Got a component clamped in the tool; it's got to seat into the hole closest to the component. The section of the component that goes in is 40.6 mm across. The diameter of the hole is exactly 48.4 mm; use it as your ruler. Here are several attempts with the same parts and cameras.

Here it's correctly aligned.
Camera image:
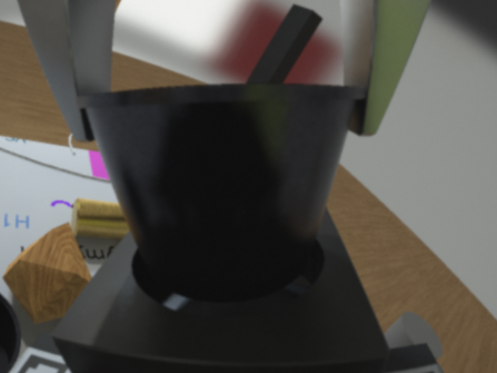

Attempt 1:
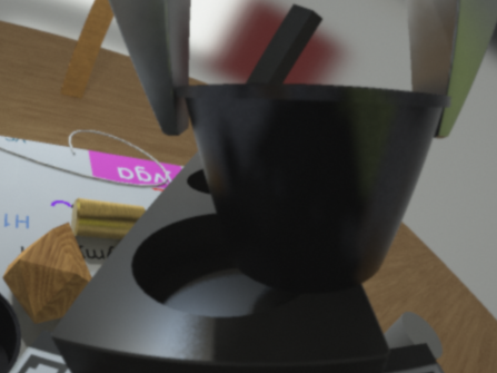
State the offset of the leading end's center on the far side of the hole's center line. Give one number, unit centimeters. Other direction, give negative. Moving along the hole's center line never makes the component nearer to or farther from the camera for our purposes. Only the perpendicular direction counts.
+0.31
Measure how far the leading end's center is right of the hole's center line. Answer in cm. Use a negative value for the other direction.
+2.02
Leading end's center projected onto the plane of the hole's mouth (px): (306, 245)
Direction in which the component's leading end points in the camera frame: [0.00, 0.94, 0.34]

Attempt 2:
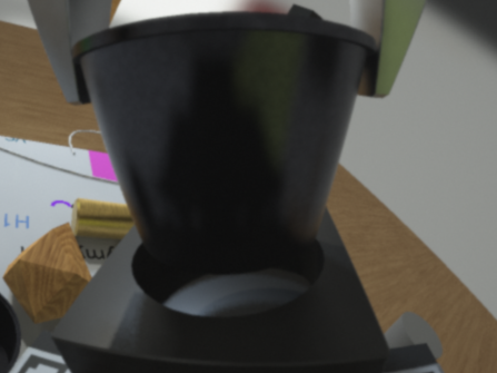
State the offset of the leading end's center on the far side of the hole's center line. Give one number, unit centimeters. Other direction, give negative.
-0.25
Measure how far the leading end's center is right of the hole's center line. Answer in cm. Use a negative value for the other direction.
+0.08
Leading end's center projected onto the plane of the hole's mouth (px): (230, 255)
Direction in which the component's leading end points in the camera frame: [0.00, 0.94, 0.34]

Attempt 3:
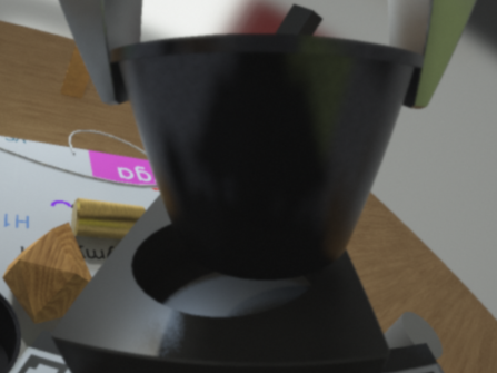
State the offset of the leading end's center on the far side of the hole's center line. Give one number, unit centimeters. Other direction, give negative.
-0.16
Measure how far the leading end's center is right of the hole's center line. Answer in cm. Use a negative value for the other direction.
+0.91
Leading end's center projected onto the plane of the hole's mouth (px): (263, 253)
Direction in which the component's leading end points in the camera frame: [-0.01, 0.91, 0.40]

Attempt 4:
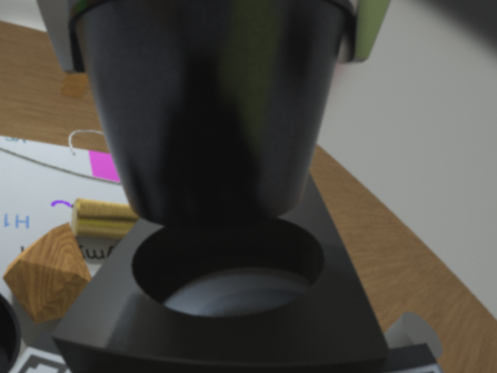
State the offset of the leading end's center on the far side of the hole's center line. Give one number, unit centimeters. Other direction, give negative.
+0.13
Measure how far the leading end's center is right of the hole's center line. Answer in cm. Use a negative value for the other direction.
-0.20
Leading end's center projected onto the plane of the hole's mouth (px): (219, 248)
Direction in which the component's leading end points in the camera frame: [0.00, 0.94, 0.34]

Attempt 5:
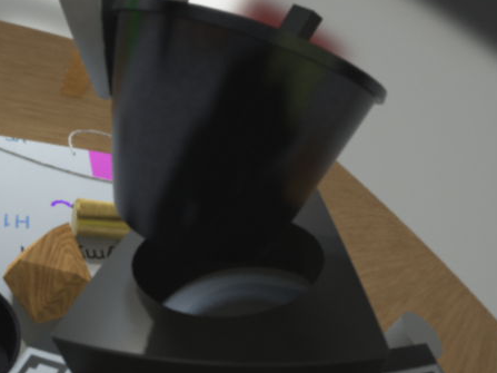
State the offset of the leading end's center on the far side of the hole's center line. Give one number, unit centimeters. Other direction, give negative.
+0.19
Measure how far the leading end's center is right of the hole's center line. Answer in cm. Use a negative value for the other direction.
-0.67
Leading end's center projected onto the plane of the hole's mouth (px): (200, 249)
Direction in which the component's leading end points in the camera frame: [-0.34, 0.89, 0.31]

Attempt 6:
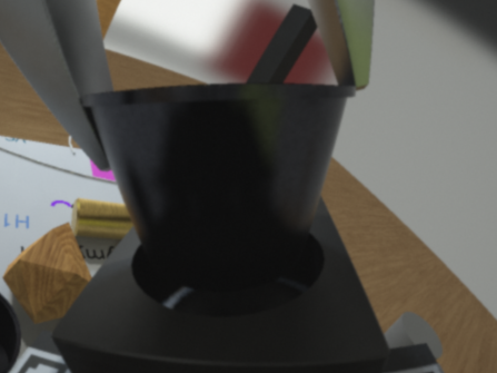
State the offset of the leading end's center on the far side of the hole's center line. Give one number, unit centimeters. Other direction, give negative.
+0.36
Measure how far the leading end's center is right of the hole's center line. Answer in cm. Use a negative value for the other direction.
-0.04
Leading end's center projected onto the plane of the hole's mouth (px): (225, 243)
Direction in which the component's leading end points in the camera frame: [0.00, 0.94, 0.34]

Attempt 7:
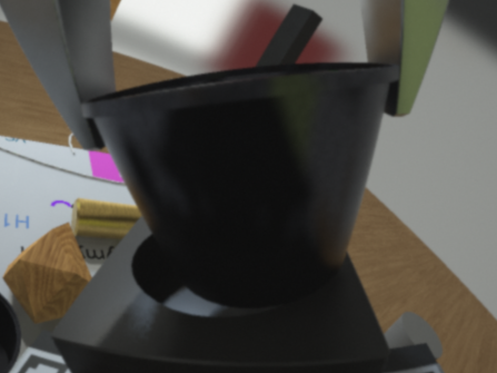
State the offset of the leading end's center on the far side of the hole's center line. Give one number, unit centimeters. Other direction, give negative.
-0.34
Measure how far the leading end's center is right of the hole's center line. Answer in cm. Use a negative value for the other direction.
+0.79
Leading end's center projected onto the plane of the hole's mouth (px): (259, 257)
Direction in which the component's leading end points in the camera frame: [0.10, 0.91, 0.40]
